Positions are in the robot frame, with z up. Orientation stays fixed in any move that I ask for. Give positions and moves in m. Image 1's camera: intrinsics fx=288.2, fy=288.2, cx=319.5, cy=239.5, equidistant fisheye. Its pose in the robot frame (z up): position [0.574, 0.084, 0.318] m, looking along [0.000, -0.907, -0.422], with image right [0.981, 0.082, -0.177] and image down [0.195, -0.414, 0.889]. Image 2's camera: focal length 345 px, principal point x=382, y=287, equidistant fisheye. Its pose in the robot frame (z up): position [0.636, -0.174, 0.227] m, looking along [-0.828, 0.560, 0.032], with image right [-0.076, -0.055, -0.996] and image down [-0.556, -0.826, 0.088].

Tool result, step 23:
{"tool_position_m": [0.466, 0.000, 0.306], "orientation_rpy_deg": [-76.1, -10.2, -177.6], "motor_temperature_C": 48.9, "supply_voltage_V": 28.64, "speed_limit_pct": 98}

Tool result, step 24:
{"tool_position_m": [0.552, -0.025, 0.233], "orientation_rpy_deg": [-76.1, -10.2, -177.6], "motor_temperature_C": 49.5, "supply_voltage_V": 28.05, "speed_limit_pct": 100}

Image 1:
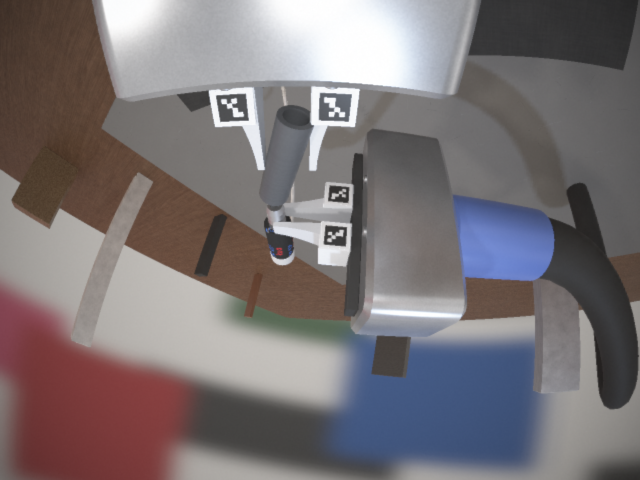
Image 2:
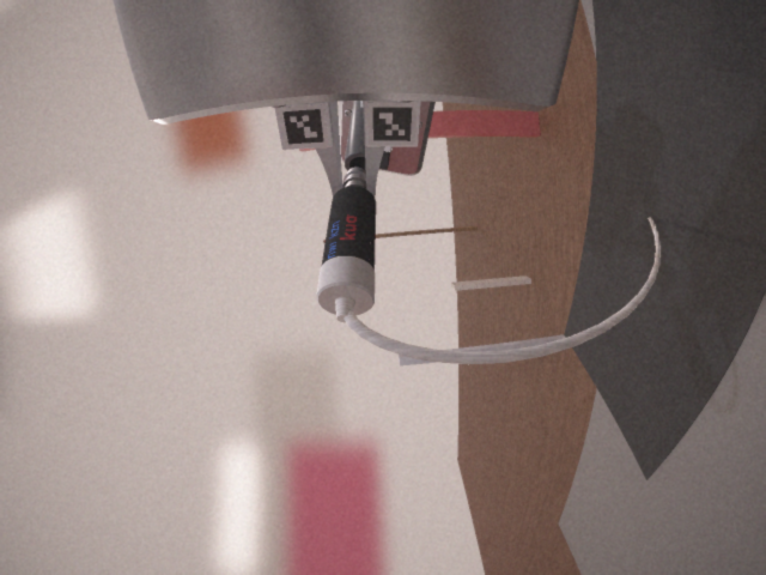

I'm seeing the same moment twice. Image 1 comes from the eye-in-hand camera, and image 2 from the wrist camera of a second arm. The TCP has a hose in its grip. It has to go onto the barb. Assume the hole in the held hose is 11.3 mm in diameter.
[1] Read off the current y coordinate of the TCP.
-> -0.025
